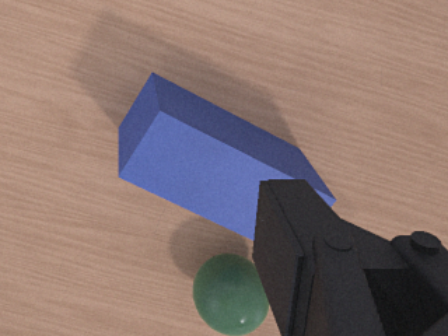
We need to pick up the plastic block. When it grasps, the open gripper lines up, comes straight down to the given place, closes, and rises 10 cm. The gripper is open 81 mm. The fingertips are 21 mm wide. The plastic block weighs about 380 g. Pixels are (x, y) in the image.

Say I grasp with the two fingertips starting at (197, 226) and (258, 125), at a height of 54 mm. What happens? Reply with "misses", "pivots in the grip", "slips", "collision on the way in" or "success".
success
